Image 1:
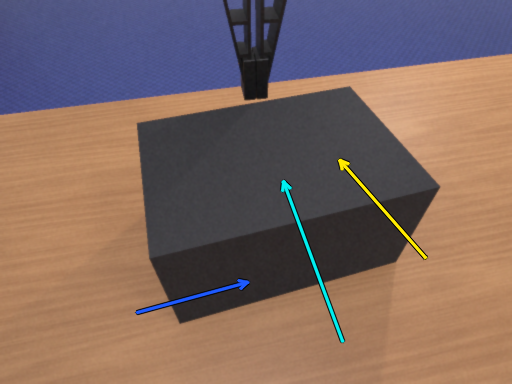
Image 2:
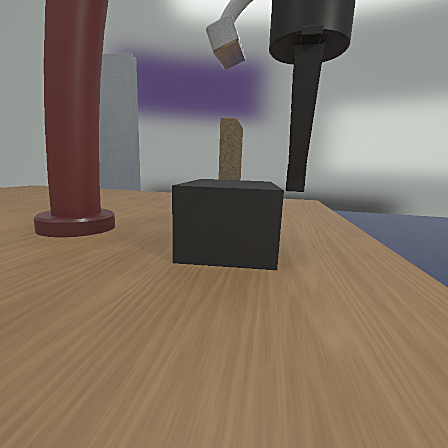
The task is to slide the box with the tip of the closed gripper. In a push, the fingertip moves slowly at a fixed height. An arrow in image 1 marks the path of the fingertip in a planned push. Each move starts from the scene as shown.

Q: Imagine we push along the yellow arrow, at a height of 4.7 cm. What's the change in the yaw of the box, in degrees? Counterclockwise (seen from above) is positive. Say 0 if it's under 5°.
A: 32

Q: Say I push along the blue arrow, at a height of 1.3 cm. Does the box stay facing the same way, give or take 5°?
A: No
